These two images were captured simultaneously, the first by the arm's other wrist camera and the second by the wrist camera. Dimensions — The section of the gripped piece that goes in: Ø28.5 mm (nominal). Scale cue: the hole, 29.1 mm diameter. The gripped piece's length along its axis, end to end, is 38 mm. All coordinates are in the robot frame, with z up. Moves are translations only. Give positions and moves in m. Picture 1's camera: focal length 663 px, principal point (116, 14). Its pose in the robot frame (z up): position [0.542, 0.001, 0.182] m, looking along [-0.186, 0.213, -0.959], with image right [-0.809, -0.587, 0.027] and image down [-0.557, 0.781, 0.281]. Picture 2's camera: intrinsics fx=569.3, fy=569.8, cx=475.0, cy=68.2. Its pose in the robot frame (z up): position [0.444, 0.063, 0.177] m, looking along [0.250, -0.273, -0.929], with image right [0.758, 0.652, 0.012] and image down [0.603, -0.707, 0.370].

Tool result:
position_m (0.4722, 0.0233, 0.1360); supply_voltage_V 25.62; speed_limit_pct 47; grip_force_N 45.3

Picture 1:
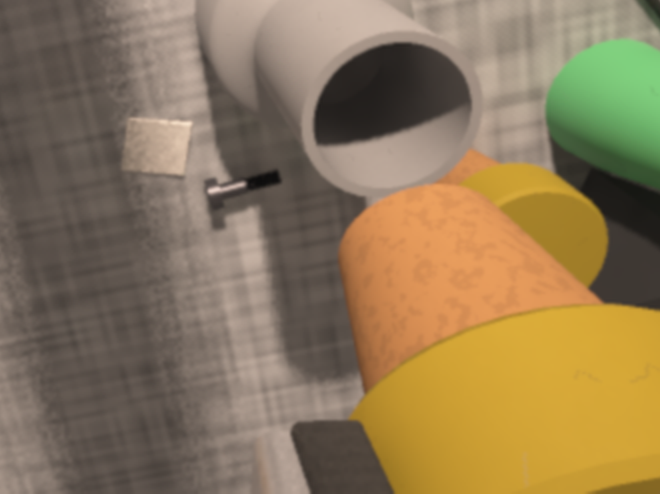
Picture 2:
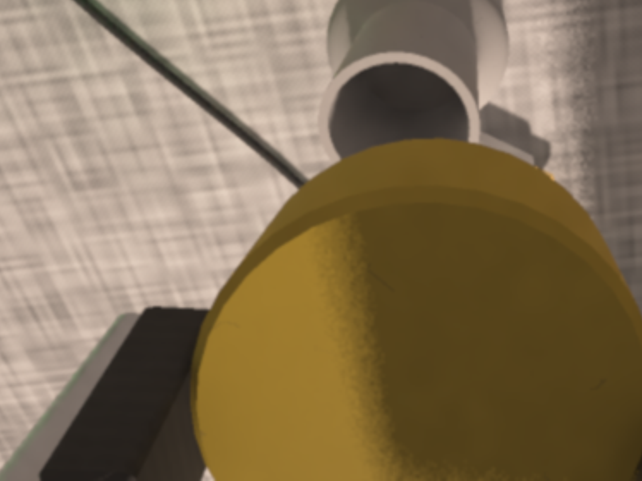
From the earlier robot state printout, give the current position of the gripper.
(0.4722, 0.0233, 0.1360)
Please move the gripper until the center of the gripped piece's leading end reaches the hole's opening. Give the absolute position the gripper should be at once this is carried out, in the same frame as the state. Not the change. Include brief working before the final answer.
Now at (0.4722, 0.0233, 0.1360)
Move by (-0.0060, -0.0087, -0.0330)
x: 0.4722 - 0.0060 = 0.4662
y: 0.0233 - 0.0087 = 0.0146
z: 0.1360 - 0.0330 = 0.1030
So: (0.4662, 0.0146, 0.1030)
